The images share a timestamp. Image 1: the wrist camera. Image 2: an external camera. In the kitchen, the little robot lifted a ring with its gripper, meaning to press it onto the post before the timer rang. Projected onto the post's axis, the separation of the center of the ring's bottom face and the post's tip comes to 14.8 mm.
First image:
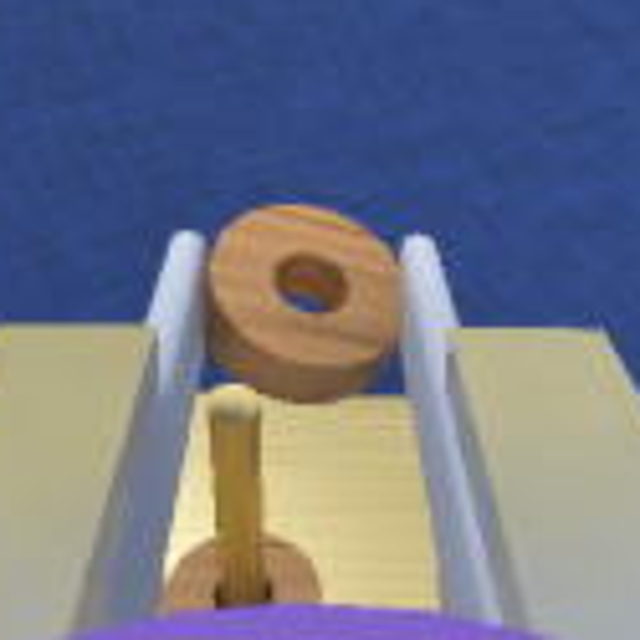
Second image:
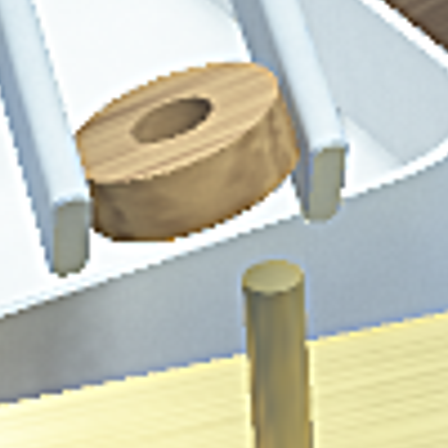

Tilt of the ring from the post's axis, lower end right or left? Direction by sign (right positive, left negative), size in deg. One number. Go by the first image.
-13
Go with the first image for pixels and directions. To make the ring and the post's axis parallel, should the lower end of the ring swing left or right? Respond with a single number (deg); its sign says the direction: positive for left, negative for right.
-13
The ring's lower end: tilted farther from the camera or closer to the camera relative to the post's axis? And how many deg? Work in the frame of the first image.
7° farther
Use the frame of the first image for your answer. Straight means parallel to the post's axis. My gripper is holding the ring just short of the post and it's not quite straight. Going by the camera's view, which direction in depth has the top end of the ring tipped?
Toward the camera
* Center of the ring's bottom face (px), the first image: (295, 324)
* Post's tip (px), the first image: (233, 402)
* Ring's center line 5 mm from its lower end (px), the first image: (304, 300)
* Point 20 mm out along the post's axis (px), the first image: (227, 297)
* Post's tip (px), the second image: (272, 276)
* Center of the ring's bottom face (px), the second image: (195, 183)
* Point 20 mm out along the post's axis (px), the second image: (263, 127)
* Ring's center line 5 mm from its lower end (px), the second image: (182, 147)
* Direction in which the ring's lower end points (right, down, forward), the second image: [0.27, 0.91, 0.33]
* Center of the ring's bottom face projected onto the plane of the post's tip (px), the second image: (203, 293)
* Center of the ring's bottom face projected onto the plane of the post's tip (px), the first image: (295, 399)
